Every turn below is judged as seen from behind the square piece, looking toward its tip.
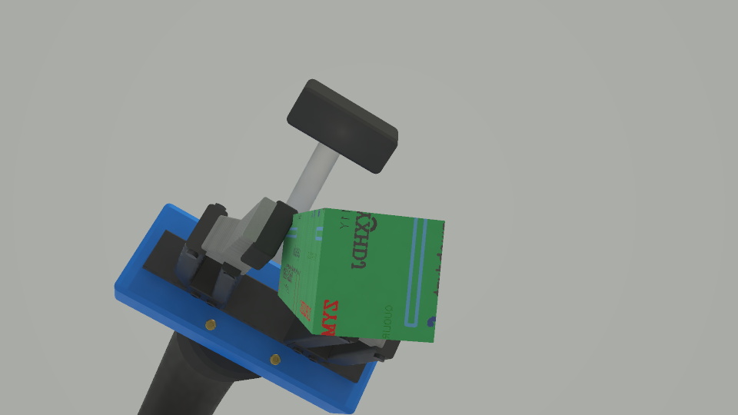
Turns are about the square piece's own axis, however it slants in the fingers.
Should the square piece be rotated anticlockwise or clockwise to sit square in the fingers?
Anticlockwise
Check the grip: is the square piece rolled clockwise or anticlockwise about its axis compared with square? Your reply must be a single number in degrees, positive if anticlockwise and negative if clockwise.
-24
